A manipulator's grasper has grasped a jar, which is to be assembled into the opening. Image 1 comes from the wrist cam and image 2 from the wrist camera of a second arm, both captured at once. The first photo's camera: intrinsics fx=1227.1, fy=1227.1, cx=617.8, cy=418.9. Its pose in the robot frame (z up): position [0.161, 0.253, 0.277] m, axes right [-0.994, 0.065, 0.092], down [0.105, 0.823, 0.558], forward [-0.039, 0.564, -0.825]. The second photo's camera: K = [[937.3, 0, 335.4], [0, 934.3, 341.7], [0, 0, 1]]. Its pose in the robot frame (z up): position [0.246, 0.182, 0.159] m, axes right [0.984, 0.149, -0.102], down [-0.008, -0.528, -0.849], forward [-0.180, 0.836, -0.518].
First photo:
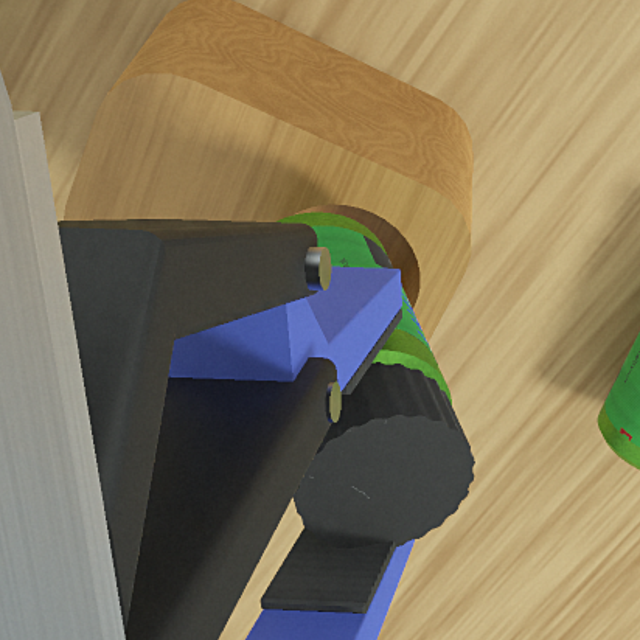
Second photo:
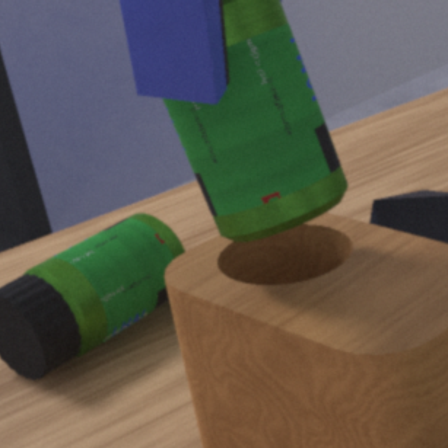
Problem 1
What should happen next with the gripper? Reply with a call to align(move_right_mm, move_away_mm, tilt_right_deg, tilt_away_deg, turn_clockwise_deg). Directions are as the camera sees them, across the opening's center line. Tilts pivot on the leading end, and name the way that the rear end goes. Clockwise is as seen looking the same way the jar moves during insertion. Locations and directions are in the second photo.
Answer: align(-1.5, 6.9, 13, -13, 0)
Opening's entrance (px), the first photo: (341, 277)
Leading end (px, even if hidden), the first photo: (309, 275)
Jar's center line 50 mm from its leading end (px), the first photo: (379, 464)
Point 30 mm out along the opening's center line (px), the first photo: (323, 362)
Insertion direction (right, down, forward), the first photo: [-0.09, -0.56, 0.82]
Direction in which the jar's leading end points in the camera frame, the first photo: [-0.38, -0.63, 0.68]
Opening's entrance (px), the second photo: (284, 252)
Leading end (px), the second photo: (287, 218)
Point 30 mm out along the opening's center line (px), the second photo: (264, 114)
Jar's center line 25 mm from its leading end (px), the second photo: (239, 96)
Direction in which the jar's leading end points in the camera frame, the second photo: [0.35, 0.88, 0.31]
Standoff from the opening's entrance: 10.7 mm
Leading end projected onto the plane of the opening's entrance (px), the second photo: (294, 266)
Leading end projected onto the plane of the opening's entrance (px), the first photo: (316, 247)
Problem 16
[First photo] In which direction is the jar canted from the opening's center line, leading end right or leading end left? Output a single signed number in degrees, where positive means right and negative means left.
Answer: -18.5
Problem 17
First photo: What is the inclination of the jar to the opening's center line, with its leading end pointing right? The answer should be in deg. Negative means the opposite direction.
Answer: -18.5
